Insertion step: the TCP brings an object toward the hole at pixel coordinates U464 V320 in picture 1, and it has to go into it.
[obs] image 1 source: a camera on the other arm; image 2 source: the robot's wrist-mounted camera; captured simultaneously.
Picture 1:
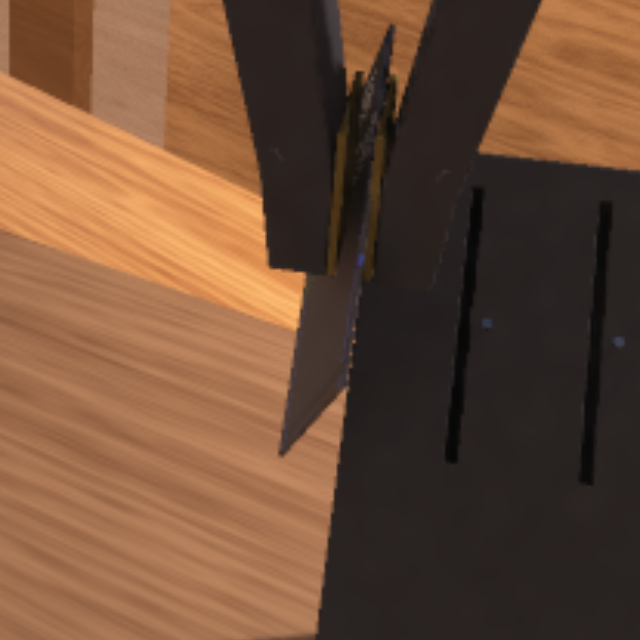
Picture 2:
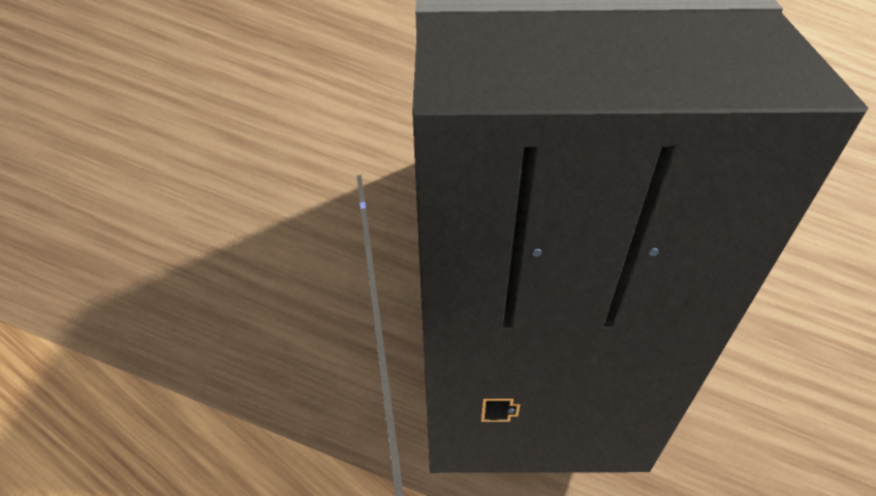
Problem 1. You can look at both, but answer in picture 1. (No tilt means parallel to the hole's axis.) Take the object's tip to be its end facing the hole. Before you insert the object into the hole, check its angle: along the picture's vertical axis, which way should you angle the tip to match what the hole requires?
Up
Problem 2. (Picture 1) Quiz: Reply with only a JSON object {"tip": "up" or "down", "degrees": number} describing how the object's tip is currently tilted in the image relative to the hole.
{"tip": "down", "degrees": 2}
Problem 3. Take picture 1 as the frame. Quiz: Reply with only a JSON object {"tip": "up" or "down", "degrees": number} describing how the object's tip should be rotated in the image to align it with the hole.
{"tip": "up", "degrees": 2}
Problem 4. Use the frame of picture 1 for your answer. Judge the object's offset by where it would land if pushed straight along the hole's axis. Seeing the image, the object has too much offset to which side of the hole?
The left
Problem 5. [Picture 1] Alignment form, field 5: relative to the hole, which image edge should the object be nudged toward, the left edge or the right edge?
Right edge
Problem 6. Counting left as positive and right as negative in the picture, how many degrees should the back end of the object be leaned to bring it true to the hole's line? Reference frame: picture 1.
10°
